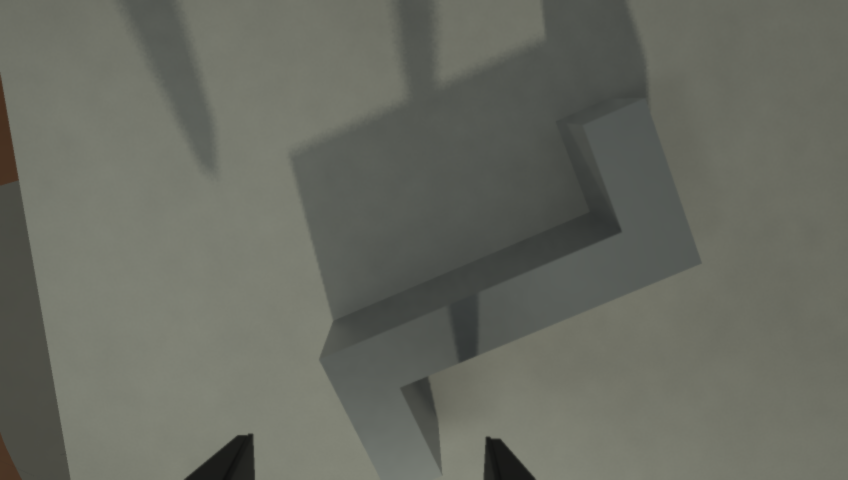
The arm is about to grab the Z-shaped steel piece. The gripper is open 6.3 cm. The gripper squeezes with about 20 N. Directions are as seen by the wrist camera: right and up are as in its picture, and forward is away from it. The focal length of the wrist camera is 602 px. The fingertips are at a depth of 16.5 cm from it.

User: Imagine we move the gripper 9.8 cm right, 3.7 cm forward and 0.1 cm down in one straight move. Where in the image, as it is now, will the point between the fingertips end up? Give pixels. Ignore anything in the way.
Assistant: (671, 423)

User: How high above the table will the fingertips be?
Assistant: 1.0 cm

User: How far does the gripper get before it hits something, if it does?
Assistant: About 4.0 cm
